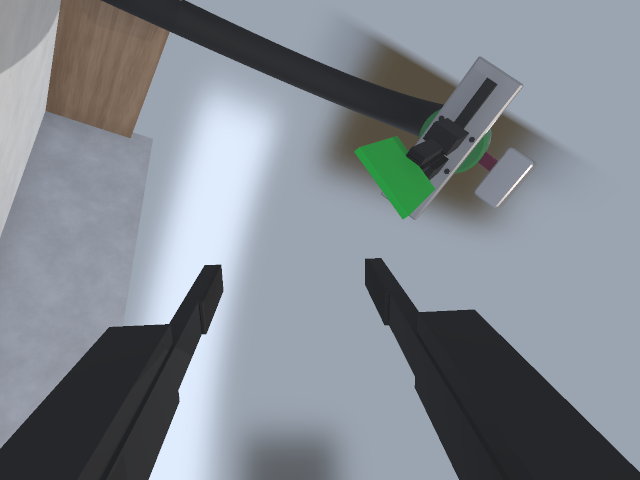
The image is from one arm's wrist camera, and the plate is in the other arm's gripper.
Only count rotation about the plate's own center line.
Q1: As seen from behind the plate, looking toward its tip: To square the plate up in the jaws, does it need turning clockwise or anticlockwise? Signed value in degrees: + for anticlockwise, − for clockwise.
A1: -17.7
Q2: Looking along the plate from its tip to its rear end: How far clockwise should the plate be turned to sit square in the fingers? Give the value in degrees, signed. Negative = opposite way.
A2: -17.7
